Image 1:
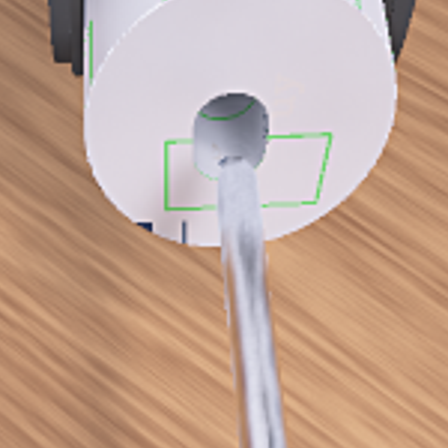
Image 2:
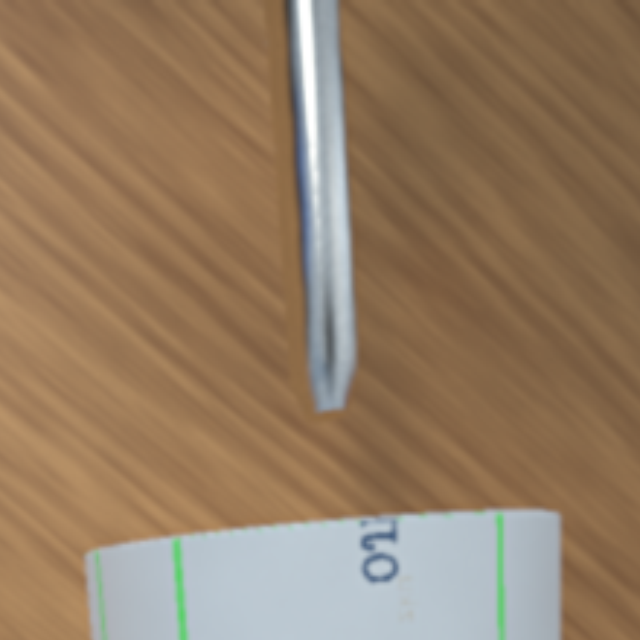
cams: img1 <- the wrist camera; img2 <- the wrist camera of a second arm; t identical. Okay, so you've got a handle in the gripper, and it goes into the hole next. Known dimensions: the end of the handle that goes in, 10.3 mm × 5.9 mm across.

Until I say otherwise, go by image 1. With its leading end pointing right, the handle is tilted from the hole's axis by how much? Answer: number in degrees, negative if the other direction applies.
-1.1
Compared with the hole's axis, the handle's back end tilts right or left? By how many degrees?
1.1° right
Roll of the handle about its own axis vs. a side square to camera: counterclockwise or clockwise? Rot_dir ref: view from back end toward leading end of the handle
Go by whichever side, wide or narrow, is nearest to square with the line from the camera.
clockwise
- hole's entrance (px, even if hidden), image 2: (318, 538)
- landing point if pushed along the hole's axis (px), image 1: (229, 113)
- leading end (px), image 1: (234, 173)
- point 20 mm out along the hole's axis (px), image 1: (237, 239)
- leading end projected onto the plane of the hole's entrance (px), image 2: (331, 534)
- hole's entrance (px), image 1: (229, 139)
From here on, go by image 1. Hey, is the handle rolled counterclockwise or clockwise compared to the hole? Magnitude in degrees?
1.7° counterclockwise
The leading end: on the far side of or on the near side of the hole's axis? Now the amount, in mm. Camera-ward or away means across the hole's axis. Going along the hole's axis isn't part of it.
5 mm to the near side
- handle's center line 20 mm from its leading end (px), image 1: (246, 282)
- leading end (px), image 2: (326, 416)
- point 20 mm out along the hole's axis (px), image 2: (309, 348)
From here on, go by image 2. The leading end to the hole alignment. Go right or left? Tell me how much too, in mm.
1 mm left
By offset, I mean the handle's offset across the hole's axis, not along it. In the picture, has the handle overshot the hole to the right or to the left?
It has overshot to the right.
